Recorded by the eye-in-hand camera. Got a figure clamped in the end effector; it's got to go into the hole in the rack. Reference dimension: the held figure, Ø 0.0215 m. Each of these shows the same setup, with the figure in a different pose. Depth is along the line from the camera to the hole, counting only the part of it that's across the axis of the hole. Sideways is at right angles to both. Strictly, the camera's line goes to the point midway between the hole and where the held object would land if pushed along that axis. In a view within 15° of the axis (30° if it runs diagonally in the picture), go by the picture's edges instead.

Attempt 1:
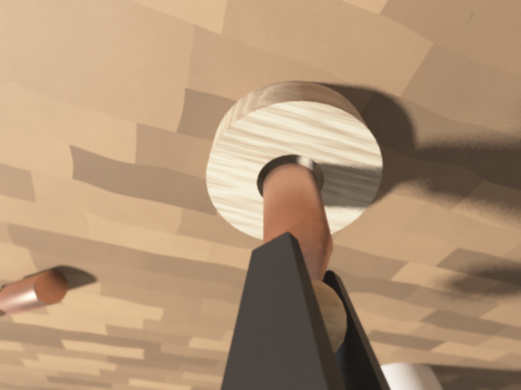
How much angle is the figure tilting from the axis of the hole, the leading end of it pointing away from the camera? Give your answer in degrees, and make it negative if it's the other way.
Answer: 0.0
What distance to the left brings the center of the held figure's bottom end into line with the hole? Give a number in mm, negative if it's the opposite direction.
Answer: 0.0
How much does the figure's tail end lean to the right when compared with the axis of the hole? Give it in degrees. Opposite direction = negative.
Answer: 0.0
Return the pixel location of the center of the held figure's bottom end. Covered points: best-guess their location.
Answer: (290, 185)

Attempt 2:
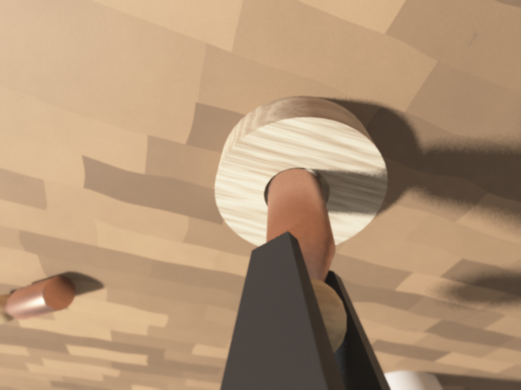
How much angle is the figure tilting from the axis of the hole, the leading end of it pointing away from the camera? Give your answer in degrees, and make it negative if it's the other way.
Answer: +2.1
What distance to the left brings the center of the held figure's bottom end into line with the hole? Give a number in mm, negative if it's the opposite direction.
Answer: -0.4
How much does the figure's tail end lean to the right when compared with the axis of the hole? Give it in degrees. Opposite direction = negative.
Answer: -1.1
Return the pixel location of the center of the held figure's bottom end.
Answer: (295, 190)

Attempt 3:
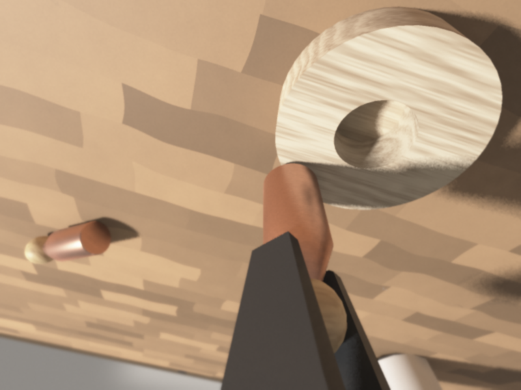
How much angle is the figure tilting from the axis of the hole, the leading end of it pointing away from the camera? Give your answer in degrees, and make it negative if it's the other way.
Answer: +3.8
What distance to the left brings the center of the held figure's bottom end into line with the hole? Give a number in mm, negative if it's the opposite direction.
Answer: -31.2
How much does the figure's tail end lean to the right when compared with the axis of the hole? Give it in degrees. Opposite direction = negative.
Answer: +7.1
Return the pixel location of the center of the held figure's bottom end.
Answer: (290, 185)

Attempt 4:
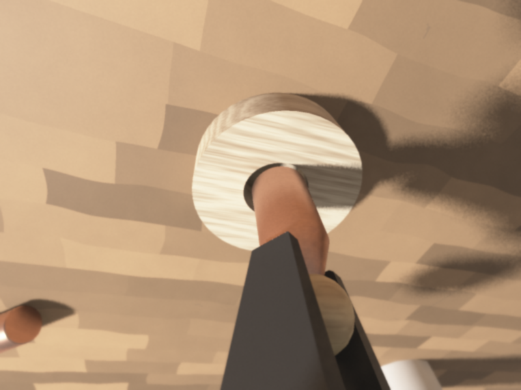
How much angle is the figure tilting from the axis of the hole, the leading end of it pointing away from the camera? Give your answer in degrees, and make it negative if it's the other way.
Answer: 0.0
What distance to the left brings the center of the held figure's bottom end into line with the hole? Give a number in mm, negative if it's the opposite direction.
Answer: +1.3
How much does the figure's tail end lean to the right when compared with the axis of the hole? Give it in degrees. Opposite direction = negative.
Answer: 0.0
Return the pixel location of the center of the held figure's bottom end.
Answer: (278, 189)

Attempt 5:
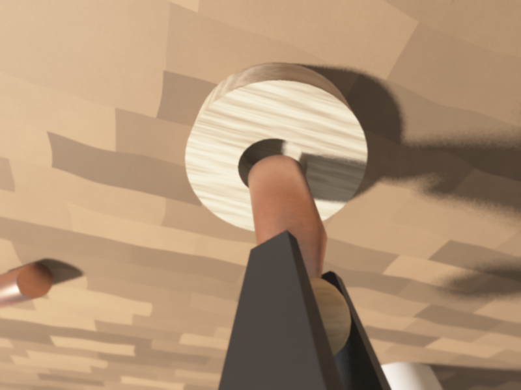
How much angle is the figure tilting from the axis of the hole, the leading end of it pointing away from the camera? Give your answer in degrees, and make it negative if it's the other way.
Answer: -5.3
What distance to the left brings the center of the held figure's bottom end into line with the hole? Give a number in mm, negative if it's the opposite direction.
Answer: +1.1
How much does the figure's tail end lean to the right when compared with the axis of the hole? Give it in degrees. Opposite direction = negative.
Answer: +7.1
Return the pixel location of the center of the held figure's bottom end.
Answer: (275, 177)

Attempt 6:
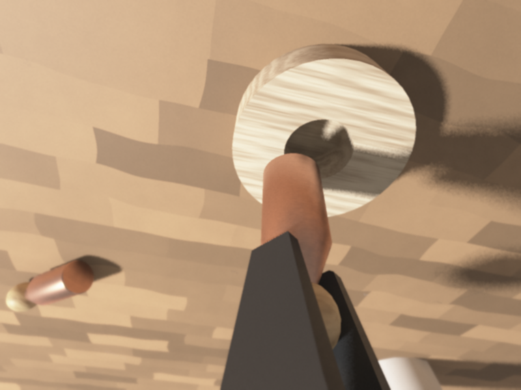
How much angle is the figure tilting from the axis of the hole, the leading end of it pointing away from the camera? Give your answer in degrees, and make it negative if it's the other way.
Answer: -6.5
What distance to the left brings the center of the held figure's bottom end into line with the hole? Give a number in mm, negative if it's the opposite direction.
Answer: -11.9
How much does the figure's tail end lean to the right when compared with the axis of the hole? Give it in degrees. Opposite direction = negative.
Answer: -3.0
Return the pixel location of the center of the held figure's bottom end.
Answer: (291, 174)

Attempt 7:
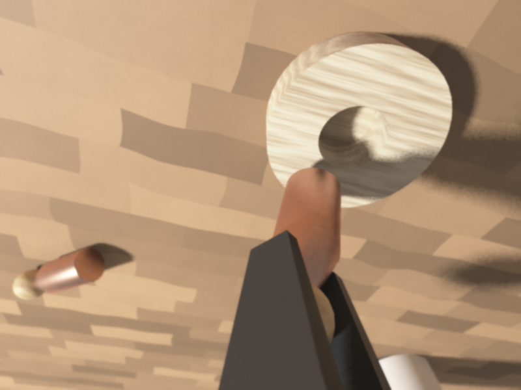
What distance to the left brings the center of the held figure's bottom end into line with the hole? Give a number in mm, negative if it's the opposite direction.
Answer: -20.4
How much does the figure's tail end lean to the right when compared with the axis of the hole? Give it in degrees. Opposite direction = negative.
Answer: -11.5
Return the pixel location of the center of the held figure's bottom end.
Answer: (313, 189)

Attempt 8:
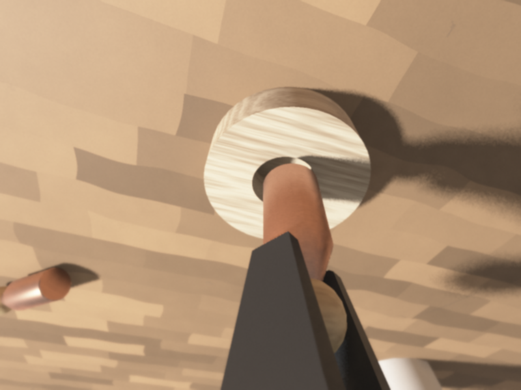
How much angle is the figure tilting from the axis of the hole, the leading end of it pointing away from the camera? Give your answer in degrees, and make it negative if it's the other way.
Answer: 0.0
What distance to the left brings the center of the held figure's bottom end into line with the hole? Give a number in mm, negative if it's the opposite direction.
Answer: +2.7
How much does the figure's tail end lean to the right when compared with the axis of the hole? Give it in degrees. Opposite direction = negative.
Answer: 0.0
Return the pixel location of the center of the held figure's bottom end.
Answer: (290, 185)
